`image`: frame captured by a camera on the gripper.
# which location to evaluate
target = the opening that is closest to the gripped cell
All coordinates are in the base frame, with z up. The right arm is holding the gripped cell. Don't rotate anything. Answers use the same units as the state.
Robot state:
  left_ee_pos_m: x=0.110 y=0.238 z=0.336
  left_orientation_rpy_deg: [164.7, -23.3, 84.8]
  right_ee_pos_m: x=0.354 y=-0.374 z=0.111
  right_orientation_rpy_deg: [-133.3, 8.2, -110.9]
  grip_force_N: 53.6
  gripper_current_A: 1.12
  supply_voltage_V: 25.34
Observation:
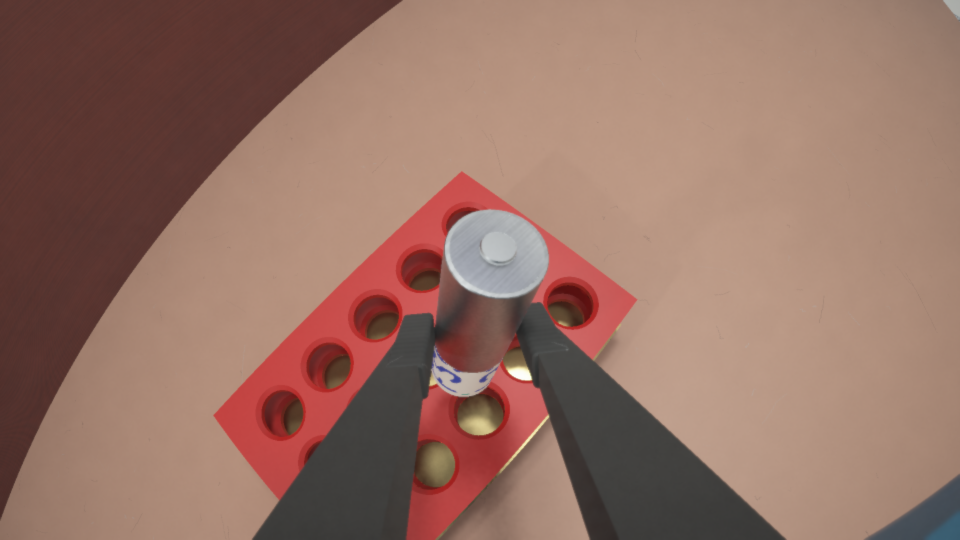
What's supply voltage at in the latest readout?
25.34 V
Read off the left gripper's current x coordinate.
0.110
